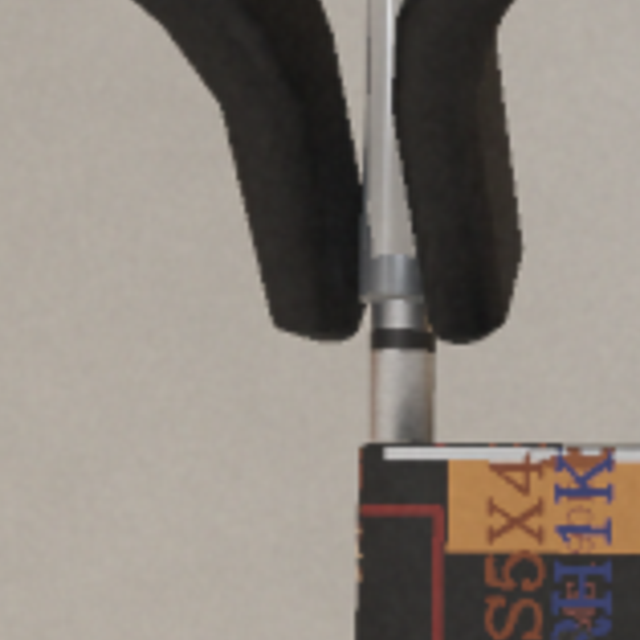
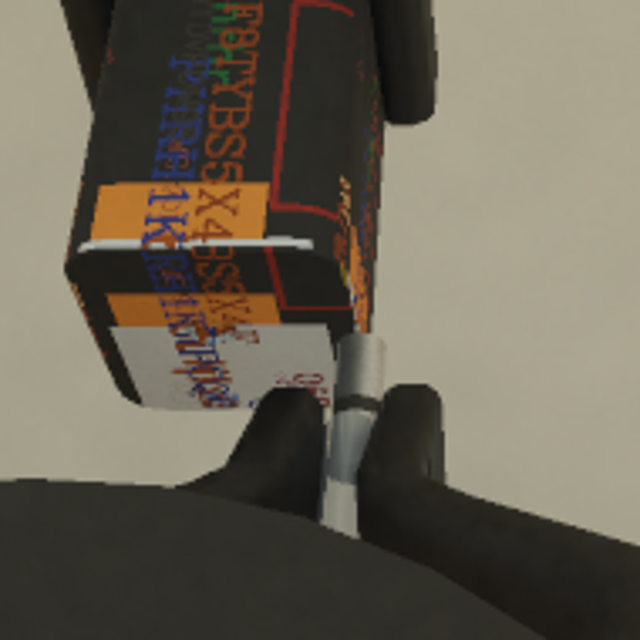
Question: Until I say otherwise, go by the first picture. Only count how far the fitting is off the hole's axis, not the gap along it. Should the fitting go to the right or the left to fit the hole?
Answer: It should go to the right.
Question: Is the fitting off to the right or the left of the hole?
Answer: It's off to the left.
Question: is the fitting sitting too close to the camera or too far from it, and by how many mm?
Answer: too far from the camera, 4 mm
